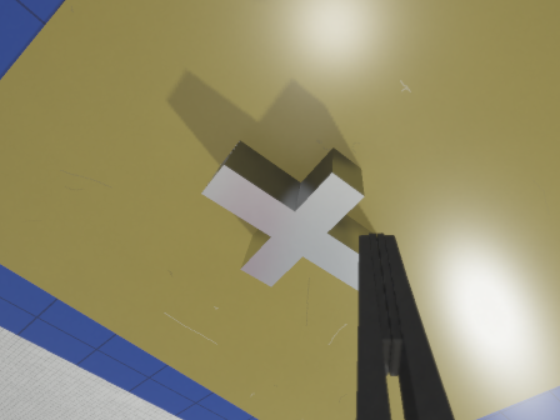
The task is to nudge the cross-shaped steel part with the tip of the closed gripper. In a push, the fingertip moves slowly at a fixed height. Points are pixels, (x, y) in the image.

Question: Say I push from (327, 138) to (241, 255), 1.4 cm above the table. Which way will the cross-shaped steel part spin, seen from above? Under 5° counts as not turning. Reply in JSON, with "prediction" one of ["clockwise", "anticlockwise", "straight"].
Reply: {"prediction": "anticlockwise"}
